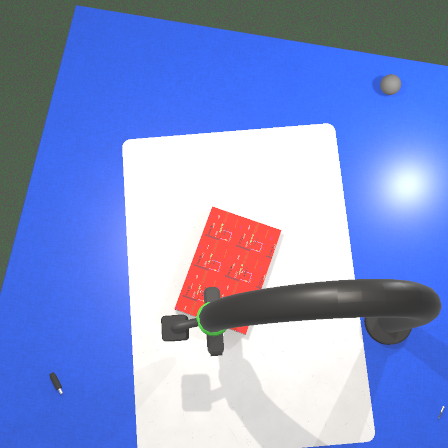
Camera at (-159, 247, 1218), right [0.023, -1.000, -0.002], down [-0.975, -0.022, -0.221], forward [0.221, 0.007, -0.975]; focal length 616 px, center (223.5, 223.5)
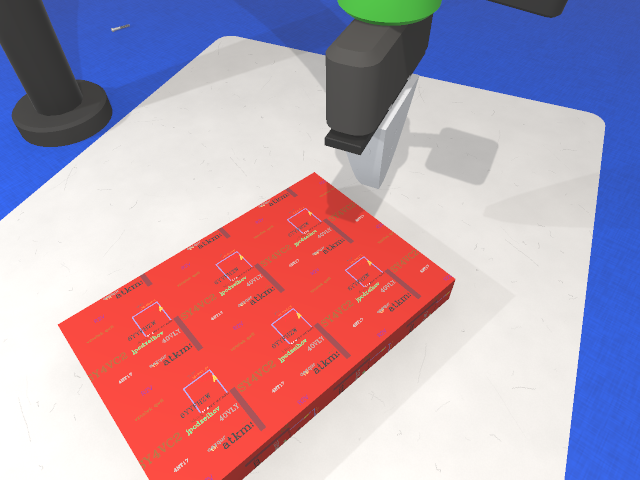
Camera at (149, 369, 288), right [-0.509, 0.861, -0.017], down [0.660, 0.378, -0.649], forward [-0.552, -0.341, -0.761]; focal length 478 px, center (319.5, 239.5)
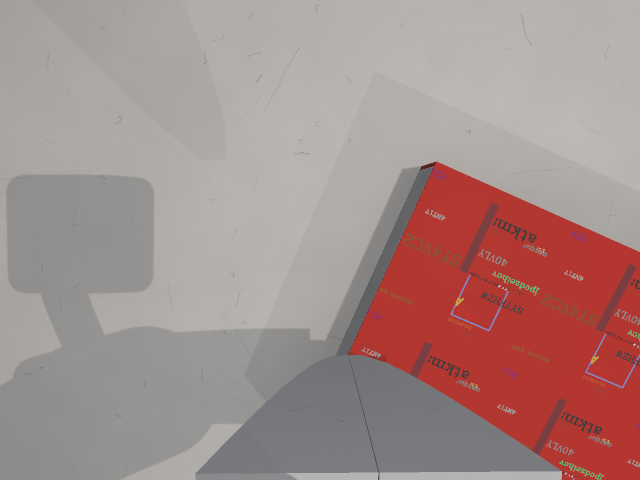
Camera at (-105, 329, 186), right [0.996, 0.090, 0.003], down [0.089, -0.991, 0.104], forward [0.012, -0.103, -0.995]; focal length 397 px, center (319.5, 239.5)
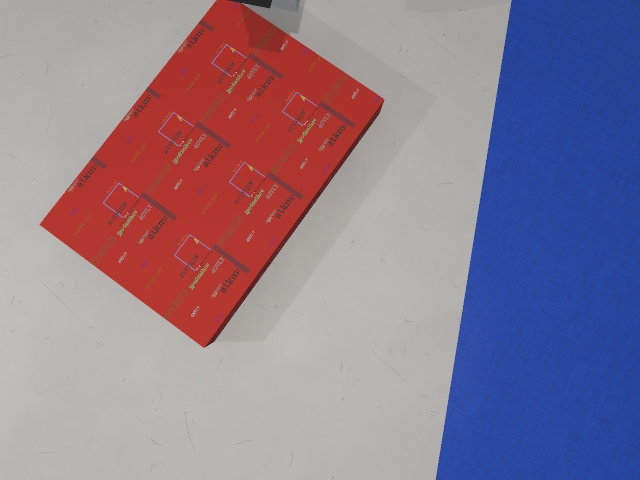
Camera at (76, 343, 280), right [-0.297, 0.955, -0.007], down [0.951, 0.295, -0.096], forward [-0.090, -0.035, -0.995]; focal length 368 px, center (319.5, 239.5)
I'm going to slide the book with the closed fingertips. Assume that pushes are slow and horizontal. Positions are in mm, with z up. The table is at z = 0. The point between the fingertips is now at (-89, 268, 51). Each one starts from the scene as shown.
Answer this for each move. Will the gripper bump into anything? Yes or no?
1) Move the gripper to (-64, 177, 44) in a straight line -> No
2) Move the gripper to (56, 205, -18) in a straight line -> Yes
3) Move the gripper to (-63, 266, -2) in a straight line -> Yes
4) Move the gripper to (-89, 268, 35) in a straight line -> No
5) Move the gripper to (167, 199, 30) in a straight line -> No
